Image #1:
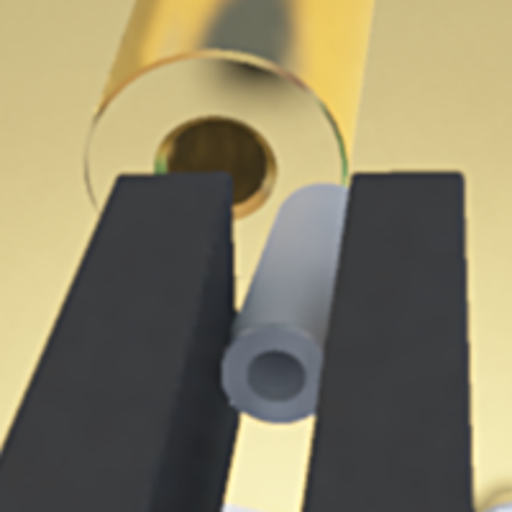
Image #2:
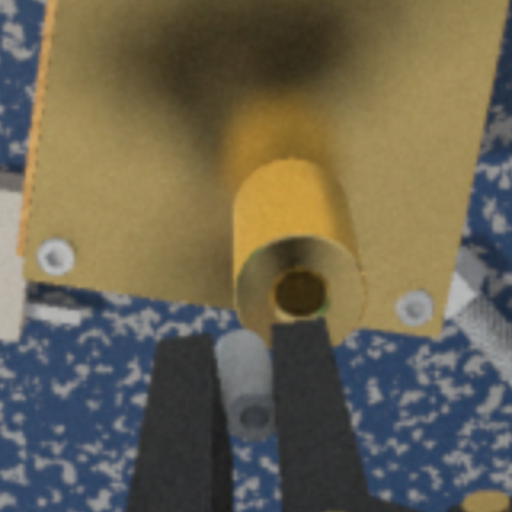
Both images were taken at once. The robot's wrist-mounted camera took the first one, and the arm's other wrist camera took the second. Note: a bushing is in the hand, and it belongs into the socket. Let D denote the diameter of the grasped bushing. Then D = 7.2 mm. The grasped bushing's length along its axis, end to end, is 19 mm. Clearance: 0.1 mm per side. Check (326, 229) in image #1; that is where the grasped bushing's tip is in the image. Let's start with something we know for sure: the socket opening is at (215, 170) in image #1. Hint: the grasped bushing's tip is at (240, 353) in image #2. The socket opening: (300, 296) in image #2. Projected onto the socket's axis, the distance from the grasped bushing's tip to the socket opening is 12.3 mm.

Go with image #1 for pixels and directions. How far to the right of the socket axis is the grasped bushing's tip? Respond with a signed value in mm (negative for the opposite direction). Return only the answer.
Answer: 8.5
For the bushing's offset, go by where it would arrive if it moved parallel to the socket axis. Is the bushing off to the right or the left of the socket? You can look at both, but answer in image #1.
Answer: It's off to the right.
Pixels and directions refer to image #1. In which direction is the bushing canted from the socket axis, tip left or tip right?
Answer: Right
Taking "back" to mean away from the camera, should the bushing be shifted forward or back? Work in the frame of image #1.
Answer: back
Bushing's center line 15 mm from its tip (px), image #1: (287, 343)
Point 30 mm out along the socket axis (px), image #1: (156, 406)
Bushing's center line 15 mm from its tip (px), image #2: (251, 404)
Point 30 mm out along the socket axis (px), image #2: (310, 386)
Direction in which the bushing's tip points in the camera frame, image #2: [-0.10, -0.26, 0.96]
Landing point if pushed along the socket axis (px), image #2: (240, 318)
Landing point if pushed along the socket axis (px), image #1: (340, 143)
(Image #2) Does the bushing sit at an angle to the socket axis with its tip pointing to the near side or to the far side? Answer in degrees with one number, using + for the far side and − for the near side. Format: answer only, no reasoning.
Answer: -1.8
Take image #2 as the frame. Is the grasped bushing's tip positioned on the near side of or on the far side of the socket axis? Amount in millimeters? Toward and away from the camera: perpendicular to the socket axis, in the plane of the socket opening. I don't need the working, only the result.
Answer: Far side, 2.8 mm
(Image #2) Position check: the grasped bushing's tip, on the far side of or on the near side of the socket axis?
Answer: Far side
